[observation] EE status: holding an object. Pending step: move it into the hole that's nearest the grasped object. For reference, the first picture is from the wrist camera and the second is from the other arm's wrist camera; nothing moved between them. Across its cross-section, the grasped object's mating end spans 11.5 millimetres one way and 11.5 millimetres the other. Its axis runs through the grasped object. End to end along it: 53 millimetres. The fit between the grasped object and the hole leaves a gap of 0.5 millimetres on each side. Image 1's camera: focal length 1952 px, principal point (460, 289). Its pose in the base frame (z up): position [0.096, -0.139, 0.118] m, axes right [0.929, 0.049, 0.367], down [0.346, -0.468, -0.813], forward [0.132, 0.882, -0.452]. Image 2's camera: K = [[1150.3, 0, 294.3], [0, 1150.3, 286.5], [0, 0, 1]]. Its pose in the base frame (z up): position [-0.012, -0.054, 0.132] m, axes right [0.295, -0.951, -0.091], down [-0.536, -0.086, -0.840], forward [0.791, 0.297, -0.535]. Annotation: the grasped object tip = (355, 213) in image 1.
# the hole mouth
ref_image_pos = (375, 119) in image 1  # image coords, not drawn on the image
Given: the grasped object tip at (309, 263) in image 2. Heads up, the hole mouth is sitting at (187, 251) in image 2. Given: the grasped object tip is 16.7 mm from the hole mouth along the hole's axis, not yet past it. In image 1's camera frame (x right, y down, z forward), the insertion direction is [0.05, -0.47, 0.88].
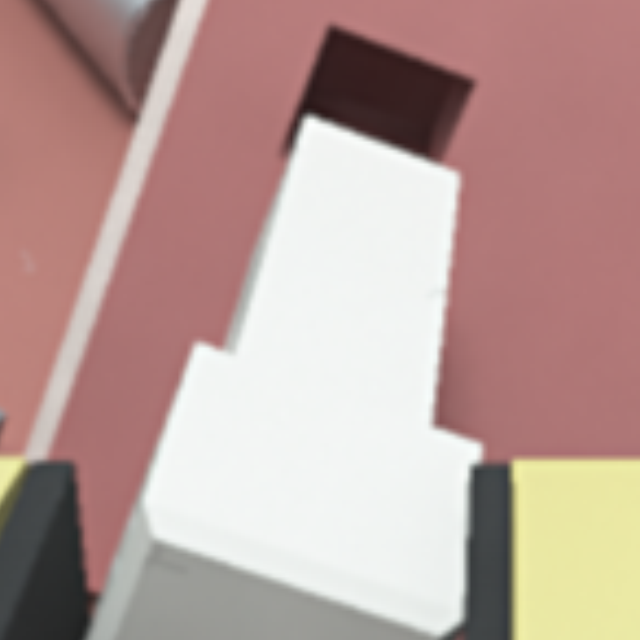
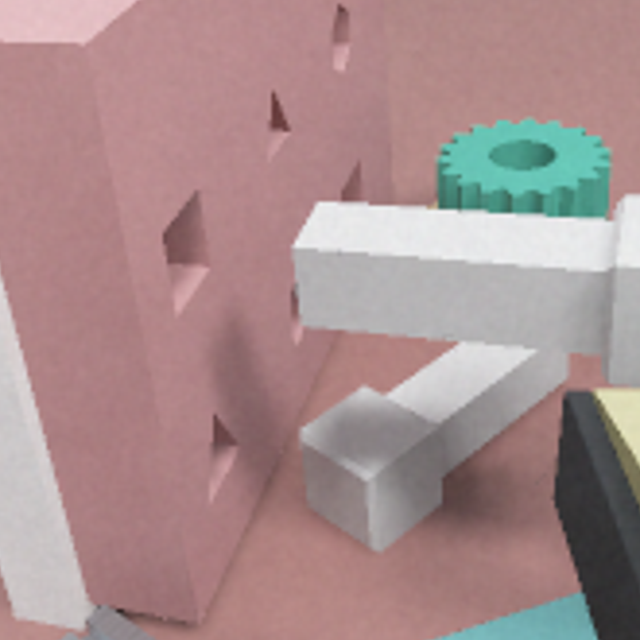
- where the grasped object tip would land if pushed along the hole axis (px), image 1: (375, 121)
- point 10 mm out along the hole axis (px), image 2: (259, 257)
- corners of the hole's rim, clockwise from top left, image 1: (329, 22), (477, 80), (420, 211), (277, 157)
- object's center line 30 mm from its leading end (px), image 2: (551, 282)
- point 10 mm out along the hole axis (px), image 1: (364, 171)
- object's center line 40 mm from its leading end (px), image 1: (285, 535)
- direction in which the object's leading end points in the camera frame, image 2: [-0.95, -0.08, 0.29]
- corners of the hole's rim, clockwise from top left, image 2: (198, 187), (210, 267), (176, 317), (162, 234)
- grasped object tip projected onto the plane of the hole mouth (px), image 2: (187, 252)
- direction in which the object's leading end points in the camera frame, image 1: [0.05, -0.47, 0.88]
